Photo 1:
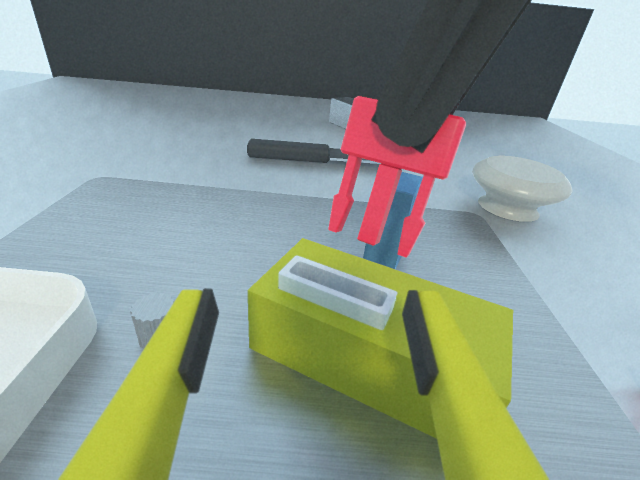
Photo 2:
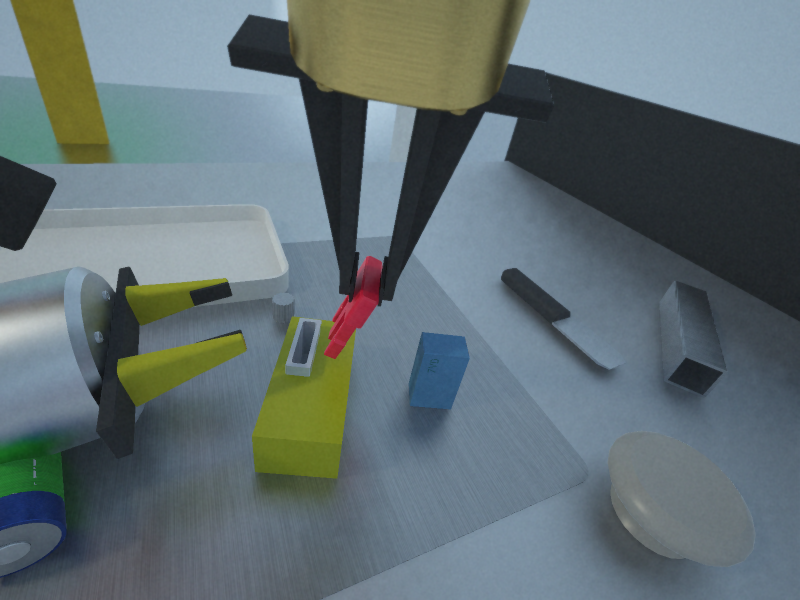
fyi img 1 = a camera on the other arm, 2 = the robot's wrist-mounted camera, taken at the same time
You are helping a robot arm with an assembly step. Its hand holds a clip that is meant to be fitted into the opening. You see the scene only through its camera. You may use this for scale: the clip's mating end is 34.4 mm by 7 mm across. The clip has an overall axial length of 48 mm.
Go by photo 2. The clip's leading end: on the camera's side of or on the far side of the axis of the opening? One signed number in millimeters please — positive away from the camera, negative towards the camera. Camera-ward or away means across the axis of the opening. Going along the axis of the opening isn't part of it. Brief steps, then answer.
Photo 2: bottom at (334, 337), opening at (304, 341)
Photo 1: bottom at (368, 241), opening at (337, 282)
Let g be the gap along the axis, d the offset away from photo 2's camera, and s the offset to the right in photo 2
s ≈ 16.6 mm
In photo 2 it looks 2.1 mm out along the axis: 0.72 g + 0.69 d - 0.03 s = 2.1
In photo 1 it looks 9.2 mm across the axis (right is positive): -0.98 d + 0.2 s = 9.2
Solving: g = 9.4 mm, d = -6.0 mm
=> -6.0
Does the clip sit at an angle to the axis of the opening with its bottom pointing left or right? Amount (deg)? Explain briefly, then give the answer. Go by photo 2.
Bottom at (334, 337)
30 mm back along its center line: (357, 301)
If it were straight, that would be at (337, 295)
The difference has a component of 19.5 px right
At about 1.9 px/mm, that's 19.5 / 1.9 = 10.3 mm
Its tail end leans asin(10.3 / 30) = 20° that way, so its bottom points left
=> left, 20 degrees
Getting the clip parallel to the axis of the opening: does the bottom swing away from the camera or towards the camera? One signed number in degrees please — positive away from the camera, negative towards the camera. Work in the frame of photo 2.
-4
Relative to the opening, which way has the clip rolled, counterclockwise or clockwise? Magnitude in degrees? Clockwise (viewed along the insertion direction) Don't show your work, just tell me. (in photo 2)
clockwise, 1 degree
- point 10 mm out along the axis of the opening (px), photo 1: (340, 259)
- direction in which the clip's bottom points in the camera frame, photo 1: [-0.25, 0.93, 0.25]
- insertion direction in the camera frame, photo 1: [-0.08, 0.83, 0.55]
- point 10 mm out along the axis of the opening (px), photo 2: (305, 328)
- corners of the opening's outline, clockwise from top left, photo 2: (303, 320), (316, 322), (306, 364), (291, 362)
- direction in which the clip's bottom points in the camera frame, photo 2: [-0.49, 0.70, 0.52]
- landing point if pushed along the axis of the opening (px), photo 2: (333, 349)
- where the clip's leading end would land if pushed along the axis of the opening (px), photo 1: (364, 262)
